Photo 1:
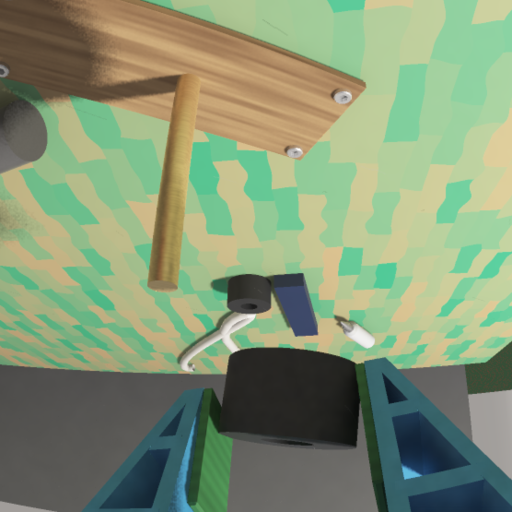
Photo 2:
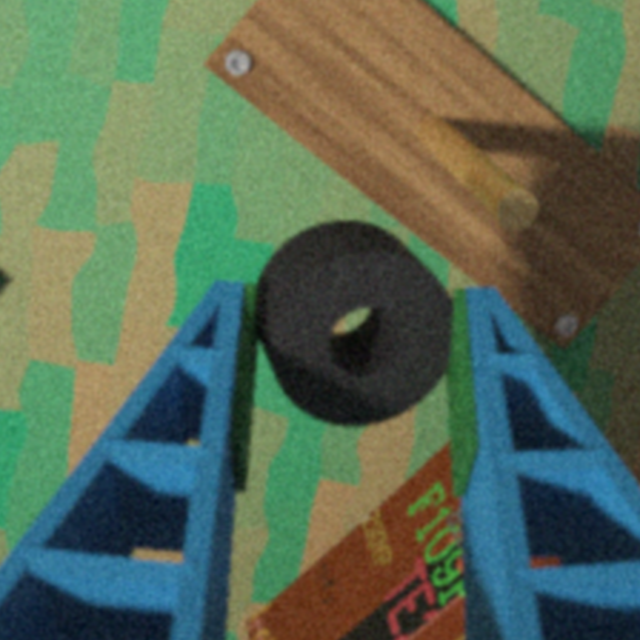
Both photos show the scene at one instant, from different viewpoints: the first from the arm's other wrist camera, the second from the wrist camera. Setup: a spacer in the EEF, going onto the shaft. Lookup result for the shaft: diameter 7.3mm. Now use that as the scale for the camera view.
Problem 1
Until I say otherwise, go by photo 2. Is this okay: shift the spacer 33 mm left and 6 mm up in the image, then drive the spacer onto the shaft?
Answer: No. That move goes the wrong way. Swing the spacer's back end 7 deg left, pivoting on its leading end. Shift the spacer 33 mm right and 6 mm up in the image. Then guide it straight on.
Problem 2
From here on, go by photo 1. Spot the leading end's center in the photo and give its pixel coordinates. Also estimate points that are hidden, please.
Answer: (295, 365)
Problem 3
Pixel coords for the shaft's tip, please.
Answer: (162, 286)
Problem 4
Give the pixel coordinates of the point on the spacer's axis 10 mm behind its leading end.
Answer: (289, 416)
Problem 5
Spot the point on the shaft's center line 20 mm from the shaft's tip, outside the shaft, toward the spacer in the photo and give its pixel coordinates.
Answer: (155, 369)
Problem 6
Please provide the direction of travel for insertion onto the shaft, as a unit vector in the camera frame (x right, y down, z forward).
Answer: [-0.01, -0.88, 0.48]
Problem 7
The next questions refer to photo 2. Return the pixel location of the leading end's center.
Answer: (339, 302)
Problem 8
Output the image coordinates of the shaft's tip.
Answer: (517, 210)
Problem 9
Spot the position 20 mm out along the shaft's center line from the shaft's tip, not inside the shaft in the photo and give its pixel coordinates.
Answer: (555, 245)
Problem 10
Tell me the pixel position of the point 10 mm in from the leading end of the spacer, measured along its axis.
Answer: (356, 328)
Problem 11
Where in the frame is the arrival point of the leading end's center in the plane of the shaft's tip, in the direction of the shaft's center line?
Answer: (323, 254)
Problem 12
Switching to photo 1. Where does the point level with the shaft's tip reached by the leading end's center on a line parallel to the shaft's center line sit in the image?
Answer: (293, 261)
